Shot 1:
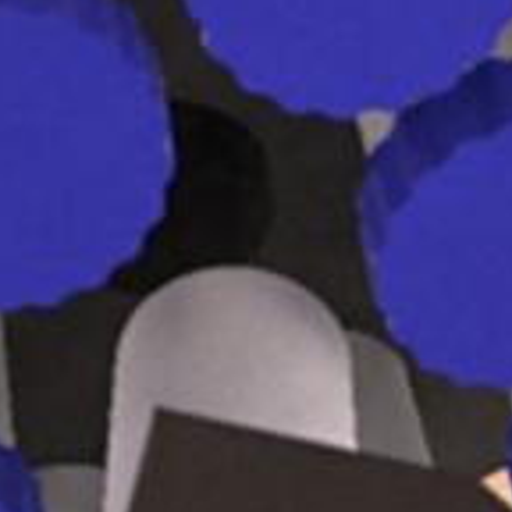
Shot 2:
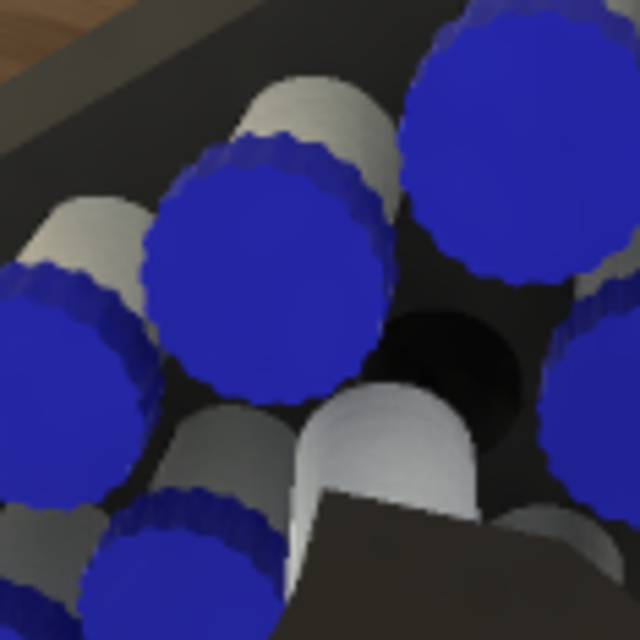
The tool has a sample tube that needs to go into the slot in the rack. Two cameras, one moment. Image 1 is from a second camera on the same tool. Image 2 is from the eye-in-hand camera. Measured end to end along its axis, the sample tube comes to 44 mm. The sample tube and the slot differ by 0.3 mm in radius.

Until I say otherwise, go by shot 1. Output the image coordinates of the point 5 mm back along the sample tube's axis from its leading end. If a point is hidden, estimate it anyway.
[233, 407]
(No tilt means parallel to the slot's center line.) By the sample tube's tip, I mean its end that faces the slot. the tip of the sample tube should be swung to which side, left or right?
left
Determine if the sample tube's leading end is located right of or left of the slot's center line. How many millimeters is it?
Right, 2.5 mm
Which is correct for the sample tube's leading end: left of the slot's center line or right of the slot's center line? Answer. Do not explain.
Right
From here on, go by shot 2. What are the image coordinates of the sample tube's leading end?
[385, 455]
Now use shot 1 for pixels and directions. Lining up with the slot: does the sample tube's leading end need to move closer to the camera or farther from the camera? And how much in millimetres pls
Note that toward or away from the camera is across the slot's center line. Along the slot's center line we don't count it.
Closer, 2.0 mm
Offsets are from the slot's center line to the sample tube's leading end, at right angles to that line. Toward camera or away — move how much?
2.0 mm toward the camera.
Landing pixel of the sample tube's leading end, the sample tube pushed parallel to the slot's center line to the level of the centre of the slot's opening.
[205, 219]
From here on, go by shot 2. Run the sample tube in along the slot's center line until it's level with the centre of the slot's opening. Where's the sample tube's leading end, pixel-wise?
[409, 370]
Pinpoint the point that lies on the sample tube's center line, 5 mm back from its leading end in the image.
[385, 489]
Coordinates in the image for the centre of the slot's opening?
[439, 388]
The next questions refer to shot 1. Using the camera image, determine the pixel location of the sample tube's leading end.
[233, 362]
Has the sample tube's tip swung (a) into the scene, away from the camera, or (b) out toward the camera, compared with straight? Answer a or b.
a
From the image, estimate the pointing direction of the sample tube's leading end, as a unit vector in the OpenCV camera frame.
[0.00, -0.70, 0.71]
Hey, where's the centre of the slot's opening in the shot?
[164, 202]
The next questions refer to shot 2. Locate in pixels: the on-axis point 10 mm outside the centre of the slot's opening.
[426, 440]
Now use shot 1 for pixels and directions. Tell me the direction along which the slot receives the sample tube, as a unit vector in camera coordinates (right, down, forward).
[-0.13, -0.75, 0.65]
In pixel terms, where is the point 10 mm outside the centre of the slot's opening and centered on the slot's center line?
[179, 290]
